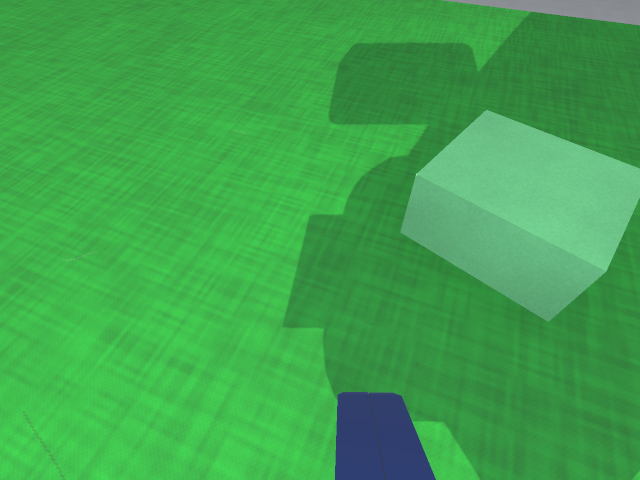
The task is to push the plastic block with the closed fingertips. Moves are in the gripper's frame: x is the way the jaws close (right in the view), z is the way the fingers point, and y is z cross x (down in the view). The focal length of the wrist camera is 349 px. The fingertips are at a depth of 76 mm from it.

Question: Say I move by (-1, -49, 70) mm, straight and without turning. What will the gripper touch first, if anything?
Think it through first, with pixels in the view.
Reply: Path of the gripper's tip: (368, 400) to (350, 155)
Height above the table: 14 mm to 14 mm
Nothing is in the way.
Answer: Nothing
